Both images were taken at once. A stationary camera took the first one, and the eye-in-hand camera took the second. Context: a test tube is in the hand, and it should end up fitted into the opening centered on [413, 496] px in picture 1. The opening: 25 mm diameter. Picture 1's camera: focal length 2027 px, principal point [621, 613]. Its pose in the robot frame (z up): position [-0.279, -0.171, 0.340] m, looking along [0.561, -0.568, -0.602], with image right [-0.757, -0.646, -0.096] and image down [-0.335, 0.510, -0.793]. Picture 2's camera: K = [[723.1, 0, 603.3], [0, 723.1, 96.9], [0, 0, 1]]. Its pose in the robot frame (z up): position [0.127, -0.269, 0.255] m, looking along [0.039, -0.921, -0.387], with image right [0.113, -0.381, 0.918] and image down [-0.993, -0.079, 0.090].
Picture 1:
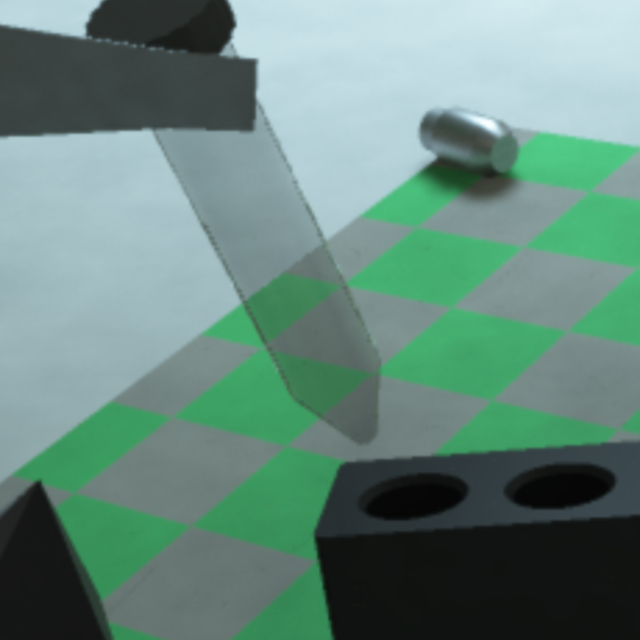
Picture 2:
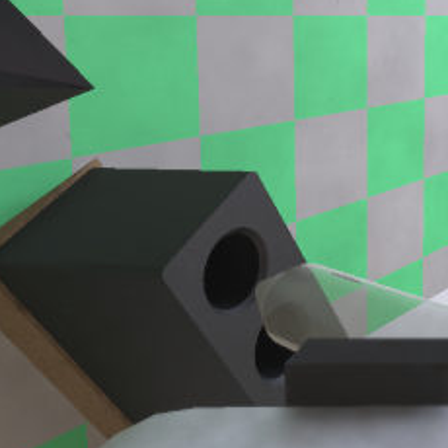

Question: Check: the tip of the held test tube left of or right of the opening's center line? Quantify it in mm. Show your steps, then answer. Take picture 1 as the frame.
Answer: Leading end at [365, 436], opening at [413, 496]
Gap along the axis ≈ 22.4 mm
Pushed straight in, it lands at [379, 518]
Its miss has a component of 37.2 px left
Scale that way ≈ 3.94 px/mm
Offset = 37.2 / 3.94 = 9.4 mm
Final answer: left, 9.4 mm

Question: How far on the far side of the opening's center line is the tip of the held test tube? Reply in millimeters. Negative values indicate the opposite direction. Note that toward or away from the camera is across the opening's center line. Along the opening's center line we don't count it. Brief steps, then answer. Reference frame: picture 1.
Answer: Picture 1: leading end at [365, 436], opening at [413, 496]
Picture 2: leading end at [264, 289], opening at [237, 271]
Let g be the gap along the axis, d the offset away from picture 1's camera, and s the offset to the right in picture 1
s ≈ -9.4 mm
In picture 1 it looks 16.3 mm out along the axis: 0.92 g + 0.4 d = 16.3
In picture 2 it looks 4.9 mm across the axis (down is positive): -0.88 d + 0.47 s = 4.9
Solving: g = 22.3 mm, d = -10.6 mm
Final answer: -10.6

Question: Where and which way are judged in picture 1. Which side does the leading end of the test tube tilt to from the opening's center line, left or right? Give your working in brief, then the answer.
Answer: Leading end at [365, 436]
50 mm back along its center line: [288, 280]
If it were straight, that would be at [333, 240]
The difference has a component of 50.4 px left
At about 4.33 px/mm, that's 50.4 / 4.33 = 11.6 mm
Its tail end leans asin(11.6 / 50) = 13° that way, so its leading end points right
Final answer: right

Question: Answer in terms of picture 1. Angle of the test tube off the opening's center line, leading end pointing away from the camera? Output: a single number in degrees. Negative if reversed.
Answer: 17
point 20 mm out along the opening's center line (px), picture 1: [402, 424]
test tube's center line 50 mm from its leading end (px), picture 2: [362, 327]
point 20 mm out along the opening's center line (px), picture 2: [288, 274]
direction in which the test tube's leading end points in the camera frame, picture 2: [-0.80, -0.04, 0.60]
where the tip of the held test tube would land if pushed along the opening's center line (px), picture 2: [204, 285]
